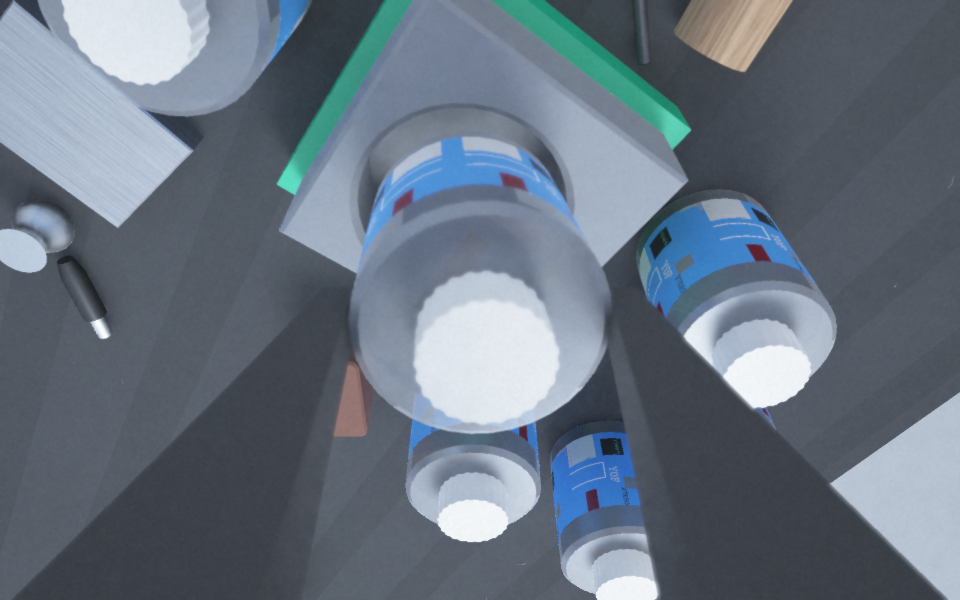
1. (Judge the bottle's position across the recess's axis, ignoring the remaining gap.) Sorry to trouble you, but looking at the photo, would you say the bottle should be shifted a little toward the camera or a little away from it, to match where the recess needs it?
away
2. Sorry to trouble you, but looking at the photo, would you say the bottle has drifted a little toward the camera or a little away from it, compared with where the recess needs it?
toward
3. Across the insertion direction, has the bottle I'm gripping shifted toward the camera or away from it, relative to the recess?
It has shifted toward the camera.
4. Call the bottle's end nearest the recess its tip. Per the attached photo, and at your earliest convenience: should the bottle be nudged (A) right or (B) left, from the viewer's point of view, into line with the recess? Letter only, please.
B
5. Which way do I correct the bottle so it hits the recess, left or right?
left
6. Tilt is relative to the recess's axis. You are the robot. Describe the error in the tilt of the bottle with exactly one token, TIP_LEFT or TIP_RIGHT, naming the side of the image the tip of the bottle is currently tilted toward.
TIP_LEFT
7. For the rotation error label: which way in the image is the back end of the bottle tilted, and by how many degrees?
Right, 3°
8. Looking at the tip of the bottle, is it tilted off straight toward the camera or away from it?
Away
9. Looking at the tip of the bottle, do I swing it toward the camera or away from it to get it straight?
Toward
